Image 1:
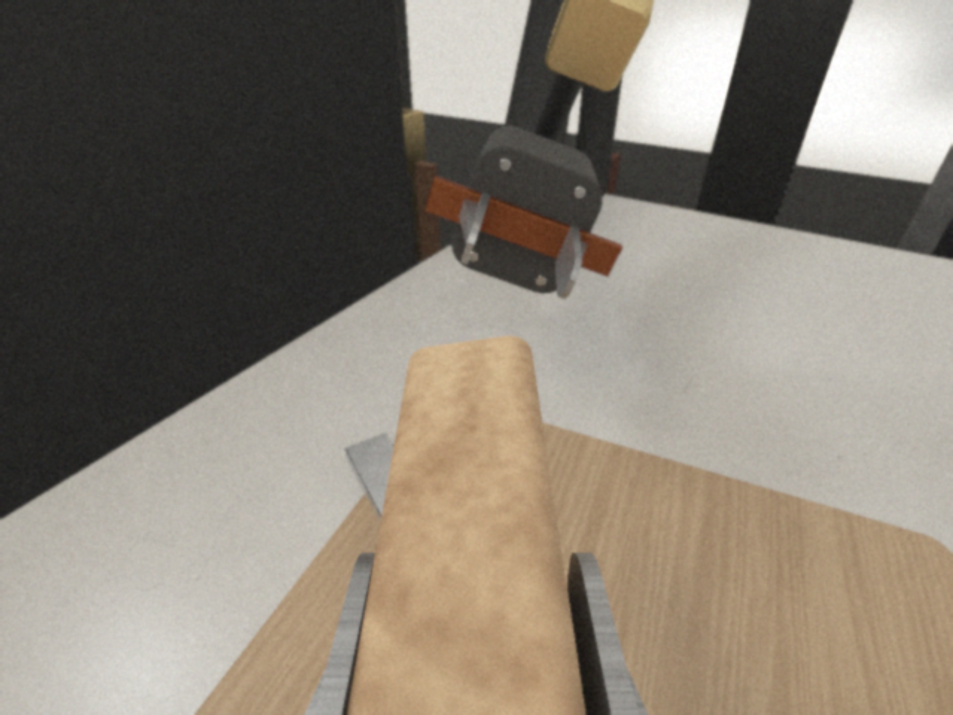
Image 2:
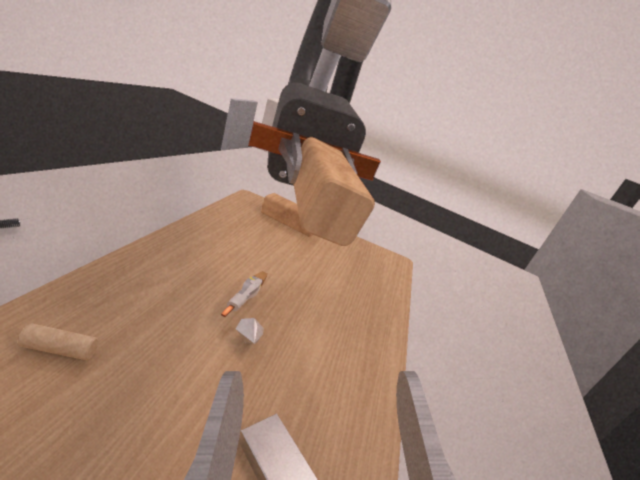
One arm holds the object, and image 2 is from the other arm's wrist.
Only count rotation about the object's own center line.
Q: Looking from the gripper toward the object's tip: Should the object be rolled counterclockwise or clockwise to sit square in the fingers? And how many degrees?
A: 9.6 deg clockwise
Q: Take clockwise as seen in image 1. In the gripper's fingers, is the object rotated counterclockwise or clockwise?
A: counterclockwise
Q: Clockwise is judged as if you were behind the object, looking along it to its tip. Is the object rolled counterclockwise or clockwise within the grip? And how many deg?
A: 9.6 deg counterclockwise
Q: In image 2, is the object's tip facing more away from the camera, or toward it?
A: toward
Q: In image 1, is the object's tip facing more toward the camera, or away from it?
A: away
